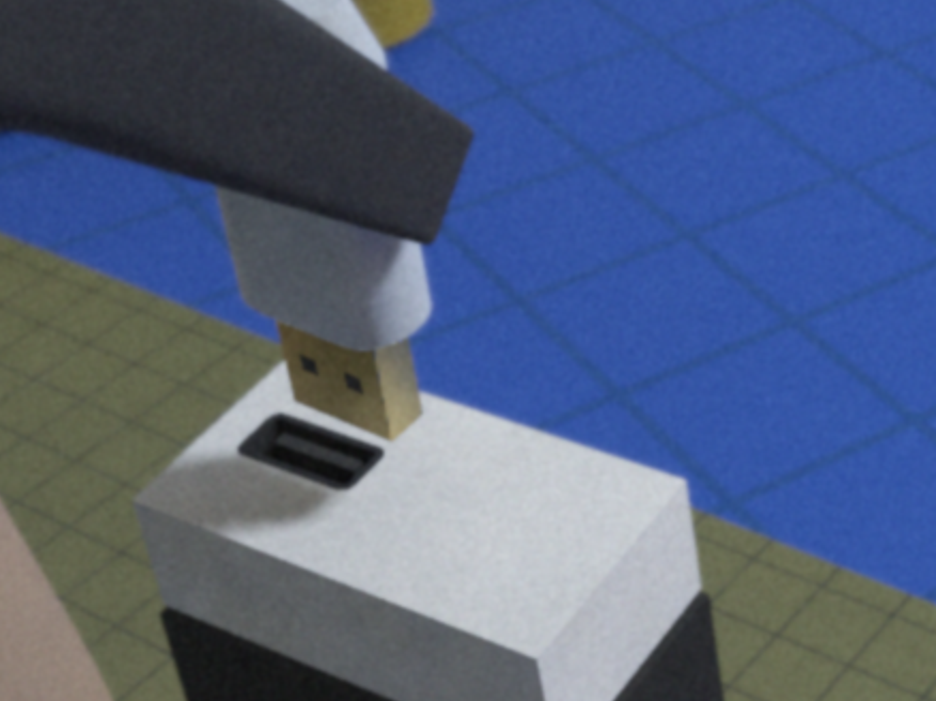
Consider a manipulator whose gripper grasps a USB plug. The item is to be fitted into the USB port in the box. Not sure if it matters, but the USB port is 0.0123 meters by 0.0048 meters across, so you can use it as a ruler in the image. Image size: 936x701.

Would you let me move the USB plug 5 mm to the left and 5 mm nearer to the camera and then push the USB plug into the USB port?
No. That move goes the wrong way. Roll the USB plug 3 deg anticlockwise, as seen from its back end. Move the USB plug 5 mm to the left and 5 mm further from the camera. Then push it straight in.
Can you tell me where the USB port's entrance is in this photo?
[310, 451]
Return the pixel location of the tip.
[358, 409]
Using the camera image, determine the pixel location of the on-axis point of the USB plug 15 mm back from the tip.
[330, 275]
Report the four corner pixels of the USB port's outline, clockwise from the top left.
[243, 448], [276, 417], [378, 453], [345, 486]
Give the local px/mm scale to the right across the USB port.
10.9
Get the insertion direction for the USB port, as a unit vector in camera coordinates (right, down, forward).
[0.10, 0.85, 0.52]
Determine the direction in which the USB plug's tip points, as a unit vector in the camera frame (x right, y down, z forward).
[0.09, 0.85, 0.52]
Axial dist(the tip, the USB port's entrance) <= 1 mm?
no
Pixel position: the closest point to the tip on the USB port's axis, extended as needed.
[294, 387]
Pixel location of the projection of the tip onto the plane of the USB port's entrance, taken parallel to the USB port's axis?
[373, 473]
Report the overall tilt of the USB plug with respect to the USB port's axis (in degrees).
1
